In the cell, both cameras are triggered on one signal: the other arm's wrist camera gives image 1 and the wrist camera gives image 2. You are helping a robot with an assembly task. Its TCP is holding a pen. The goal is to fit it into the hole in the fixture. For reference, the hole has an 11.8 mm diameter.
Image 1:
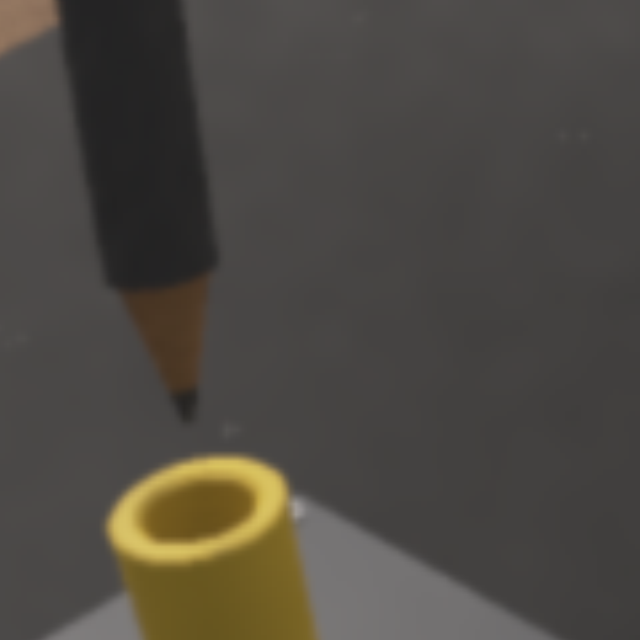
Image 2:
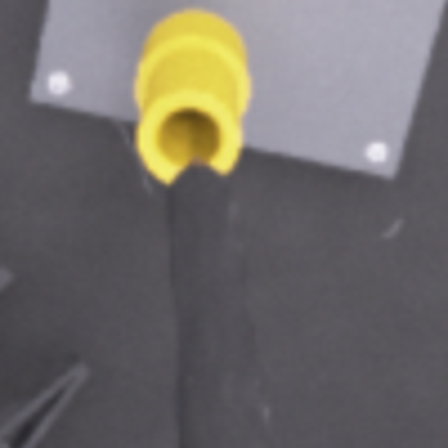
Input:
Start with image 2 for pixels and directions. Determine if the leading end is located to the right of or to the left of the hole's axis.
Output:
Right
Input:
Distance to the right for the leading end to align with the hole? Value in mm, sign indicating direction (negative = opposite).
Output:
-1.4
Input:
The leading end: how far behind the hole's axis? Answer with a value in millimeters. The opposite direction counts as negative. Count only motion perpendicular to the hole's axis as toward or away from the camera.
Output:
0.0
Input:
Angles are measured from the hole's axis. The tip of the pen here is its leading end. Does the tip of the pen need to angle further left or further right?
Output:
Further right
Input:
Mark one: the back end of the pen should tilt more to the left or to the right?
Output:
left
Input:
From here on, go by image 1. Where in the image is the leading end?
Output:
(188, 420)
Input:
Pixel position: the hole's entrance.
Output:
(197, 505)
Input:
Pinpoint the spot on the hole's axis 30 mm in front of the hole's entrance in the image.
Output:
(130, 224)
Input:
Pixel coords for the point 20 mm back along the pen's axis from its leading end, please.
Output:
(153, 224)
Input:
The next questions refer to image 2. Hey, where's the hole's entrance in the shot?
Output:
(188, 140)
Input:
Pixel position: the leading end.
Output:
(196, 158)
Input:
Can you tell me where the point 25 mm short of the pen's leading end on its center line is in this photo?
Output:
(202, 216)
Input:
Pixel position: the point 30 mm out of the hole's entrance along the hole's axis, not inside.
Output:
(184, 205)
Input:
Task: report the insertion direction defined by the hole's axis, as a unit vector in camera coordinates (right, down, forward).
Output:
[0.00, -0.34, 0.94]
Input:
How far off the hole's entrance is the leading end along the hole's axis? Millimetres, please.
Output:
9.0 mm
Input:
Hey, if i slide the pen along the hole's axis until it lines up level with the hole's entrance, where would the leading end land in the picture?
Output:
(196, 140)
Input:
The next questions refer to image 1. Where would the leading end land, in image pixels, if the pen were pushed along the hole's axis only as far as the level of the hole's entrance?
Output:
(207, 498)
